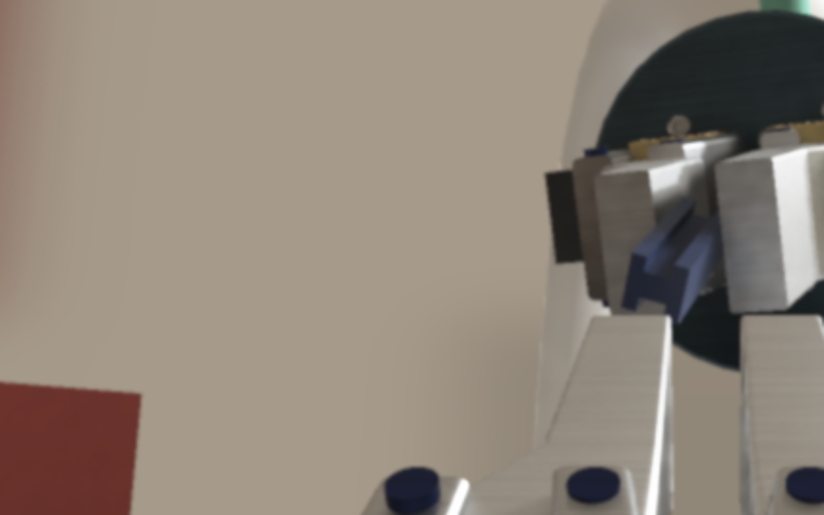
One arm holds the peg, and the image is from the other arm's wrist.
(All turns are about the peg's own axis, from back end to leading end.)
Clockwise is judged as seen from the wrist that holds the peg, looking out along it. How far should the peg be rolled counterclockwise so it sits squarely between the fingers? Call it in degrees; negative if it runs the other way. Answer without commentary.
-20.7
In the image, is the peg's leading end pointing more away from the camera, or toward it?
toward
